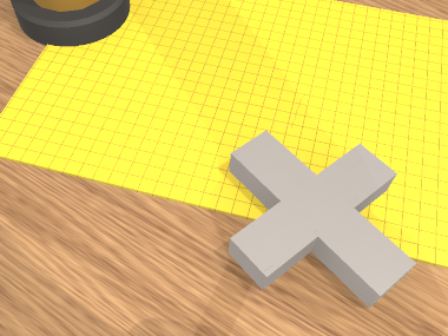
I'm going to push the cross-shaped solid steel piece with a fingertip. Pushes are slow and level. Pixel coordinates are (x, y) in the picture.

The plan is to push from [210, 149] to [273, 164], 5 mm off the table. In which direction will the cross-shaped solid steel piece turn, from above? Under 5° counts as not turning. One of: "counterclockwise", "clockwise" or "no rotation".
clockwise
